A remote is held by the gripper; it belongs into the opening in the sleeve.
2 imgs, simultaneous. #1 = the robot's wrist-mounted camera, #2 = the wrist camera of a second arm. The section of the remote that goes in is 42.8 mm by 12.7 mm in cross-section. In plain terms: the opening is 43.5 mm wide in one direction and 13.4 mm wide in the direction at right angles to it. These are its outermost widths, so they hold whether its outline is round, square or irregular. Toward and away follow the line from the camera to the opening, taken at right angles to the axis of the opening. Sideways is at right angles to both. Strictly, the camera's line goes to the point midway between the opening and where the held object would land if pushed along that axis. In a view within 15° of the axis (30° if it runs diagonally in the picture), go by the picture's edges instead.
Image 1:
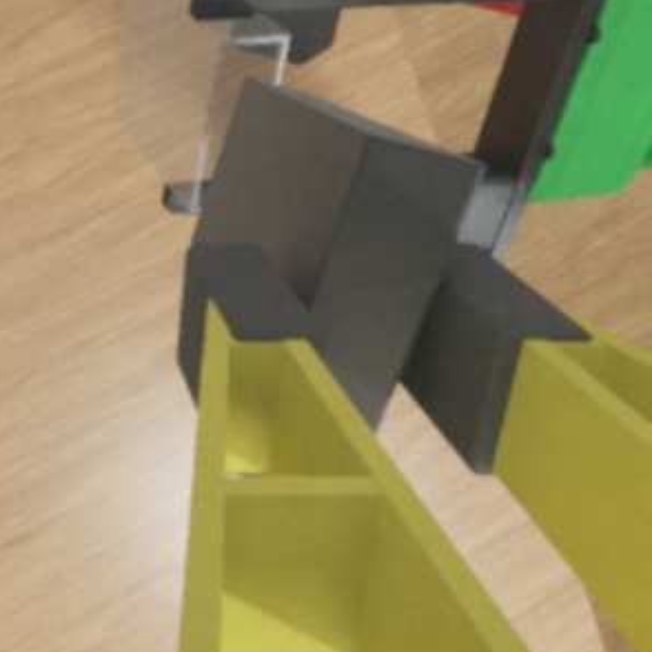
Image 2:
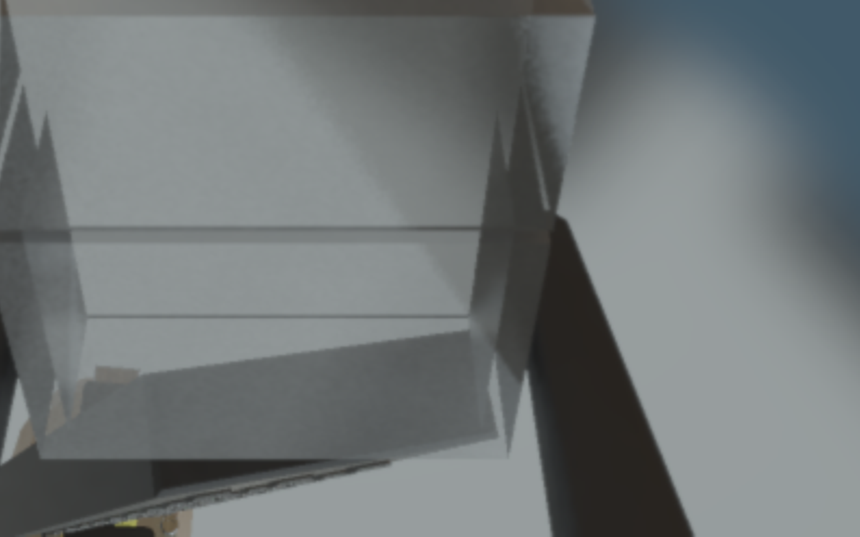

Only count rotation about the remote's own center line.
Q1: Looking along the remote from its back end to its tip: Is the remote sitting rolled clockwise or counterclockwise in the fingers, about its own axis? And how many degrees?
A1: Clockwise, 15°
